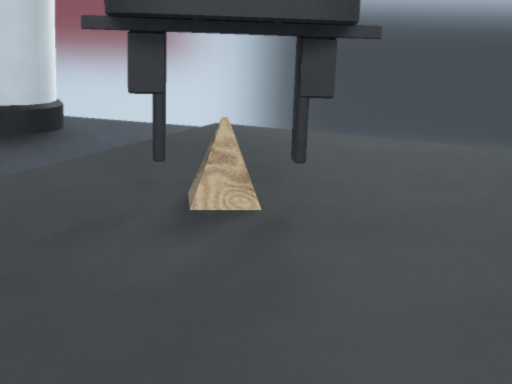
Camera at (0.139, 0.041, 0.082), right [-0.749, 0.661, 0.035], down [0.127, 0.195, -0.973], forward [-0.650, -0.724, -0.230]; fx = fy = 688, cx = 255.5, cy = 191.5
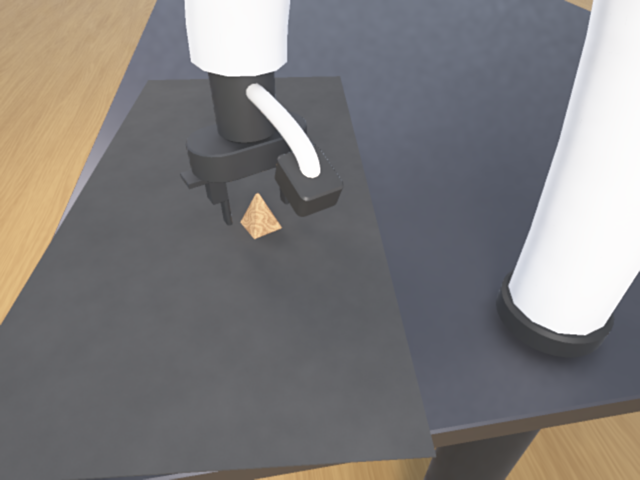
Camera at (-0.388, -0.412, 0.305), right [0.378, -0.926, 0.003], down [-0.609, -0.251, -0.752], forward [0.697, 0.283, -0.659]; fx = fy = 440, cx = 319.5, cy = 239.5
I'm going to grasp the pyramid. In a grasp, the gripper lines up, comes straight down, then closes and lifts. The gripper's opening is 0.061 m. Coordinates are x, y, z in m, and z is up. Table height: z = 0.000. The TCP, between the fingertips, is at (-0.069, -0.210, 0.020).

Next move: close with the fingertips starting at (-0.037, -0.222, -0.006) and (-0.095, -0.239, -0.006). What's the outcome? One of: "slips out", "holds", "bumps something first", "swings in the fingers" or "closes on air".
bumps something first
